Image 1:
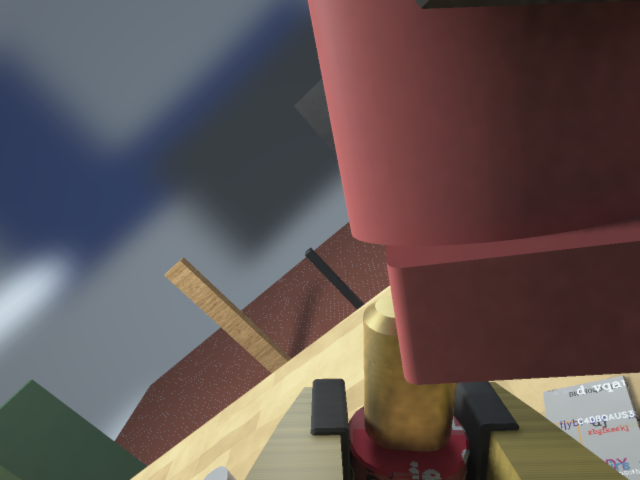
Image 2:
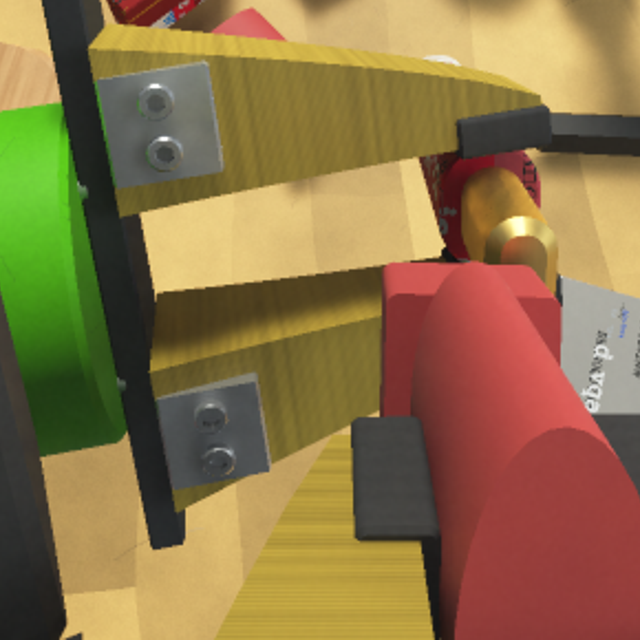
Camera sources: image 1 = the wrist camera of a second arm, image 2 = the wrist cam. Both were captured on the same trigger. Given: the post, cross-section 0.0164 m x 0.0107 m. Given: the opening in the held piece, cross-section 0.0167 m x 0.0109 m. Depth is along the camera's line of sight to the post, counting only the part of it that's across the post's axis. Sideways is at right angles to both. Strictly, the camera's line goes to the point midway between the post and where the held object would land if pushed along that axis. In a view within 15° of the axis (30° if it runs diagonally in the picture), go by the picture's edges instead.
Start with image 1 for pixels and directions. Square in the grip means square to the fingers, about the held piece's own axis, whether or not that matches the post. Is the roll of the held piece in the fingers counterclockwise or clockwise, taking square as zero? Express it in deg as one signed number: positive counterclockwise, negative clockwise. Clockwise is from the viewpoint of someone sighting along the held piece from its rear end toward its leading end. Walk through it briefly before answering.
Across its leading end, its midline runs from (400, 330) to (613, 313)
Square in the fingers, that would run from (400, 333) to (611, 310)
So it's rolled about 2° clockwise
Final answer: -2
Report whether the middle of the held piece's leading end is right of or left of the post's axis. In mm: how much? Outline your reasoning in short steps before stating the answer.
Leading end at (501, 322), post at (412, 306)
Gap along the axis ≈ 4.2 mm
Pushed straight on, it lands at (497, 347)
Its miss has a component of 87.9 px right
Scale that way ≈ 6.95 px/mm
Offset = 87.9 / 6.95 = 12.6 mm
Final answer: Right, 12.6 mm
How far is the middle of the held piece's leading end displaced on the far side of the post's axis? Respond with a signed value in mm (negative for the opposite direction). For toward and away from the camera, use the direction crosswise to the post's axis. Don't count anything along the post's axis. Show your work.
Image 1: leading end at (501, 322), post at (412, 306)
Image 2: leading end at (456, 357), post at (522, 275)
Let g be the gap along the axis, d the offset away from image 1's camera, and s the offset to the right in image 1
s ≈ 12.7 mm
In image 1 it looks -1.1 mm out along the axis: 0.83 g + 0.55 d - 0.06 s = -1.1
In image 2 it looks -13.4 mm across the axis (right is positive): 0.77 d - 0.64 s = -13.4
Solving: g = 4.1 mm, d = -6.8 mm
Final answer: -6.8
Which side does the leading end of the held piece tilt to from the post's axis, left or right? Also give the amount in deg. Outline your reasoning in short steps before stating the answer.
Leading end at (501, 322)
30 mm back along its center line: (495, 91)
If it were straight, that would be at (539, 86)
The difference has a component of 44.7 px left
At about 10.47 px/mm, that's 44.7 / 10.47 = 4.3 mm
Its rear end leans asin(4.3 / 30) = 8° that way, so its leading end points right
Final answer: Right, 8°
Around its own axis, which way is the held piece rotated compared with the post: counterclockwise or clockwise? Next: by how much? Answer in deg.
Clockwise, 1°
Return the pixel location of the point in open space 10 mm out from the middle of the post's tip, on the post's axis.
(415, 252)
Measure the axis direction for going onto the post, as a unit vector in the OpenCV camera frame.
[0.05, 0.91, 0.41]
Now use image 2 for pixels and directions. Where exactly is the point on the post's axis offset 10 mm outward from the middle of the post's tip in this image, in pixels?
(537, 306)
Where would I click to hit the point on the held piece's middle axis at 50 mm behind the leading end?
(524, 566)
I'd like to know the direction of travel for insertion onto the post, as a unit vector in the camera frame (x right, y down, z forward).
[0.04, -0.22, 0.97]
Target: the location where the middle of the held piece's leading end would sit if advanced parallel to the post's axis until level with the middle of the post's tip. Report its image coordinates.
(452, 343)
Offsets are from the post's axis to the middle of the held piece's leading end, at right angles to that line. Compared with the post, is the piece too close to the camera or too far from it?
Too far
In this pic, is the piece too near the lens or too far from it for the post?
Too far
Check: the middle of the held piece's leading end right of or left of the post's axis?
Left
